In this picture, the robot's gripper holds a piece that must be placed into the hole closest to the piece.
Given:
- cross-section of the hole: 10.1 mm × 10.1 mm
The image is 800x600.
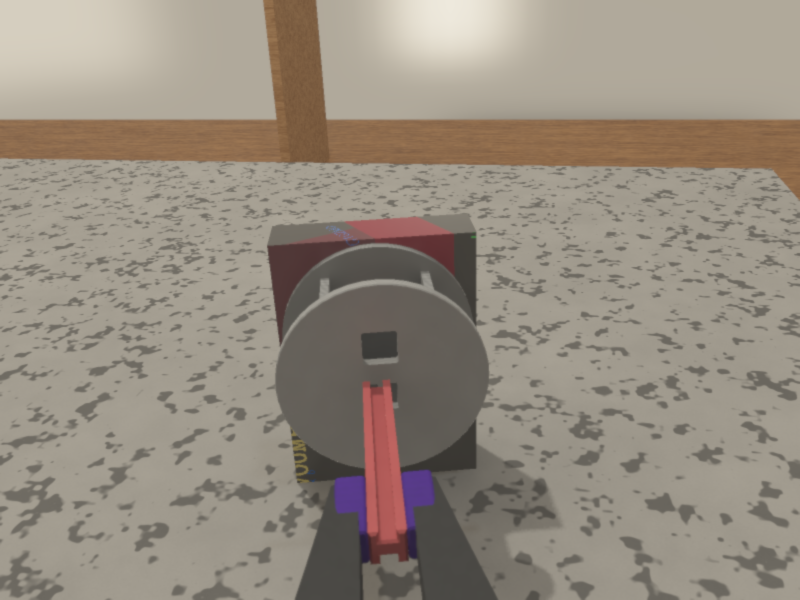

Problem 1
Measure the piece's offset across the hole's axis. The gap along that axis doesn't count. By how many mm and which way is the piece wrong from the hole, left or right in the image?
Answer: 1.8 mm left
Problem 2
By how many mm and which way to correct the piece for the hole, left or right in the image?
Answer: 1.8 mm right
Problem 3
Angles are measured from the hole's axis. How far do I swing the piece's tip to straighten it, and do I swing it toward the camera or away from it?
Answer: 5°, toward the camera
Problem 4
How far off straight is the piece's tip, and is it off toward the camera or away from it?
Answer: 5°, away from the camera
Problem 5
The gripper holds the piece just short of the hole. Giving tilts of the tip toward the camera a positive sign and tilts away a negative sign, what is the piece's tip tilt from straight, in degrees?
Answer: -5°
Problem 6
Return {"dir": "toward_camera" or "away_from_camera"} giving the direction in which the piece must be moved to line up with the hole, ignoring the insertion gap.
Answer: {"dir": "away_from_camera"}
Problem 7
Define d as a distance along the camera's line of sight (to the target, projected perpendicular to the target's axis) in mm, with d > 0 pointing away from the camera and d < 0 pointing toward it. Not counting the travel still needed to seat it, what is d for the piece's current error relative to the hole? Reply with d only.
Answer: -5.9
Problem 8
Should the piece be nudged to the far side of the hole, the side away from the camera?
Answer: Yes
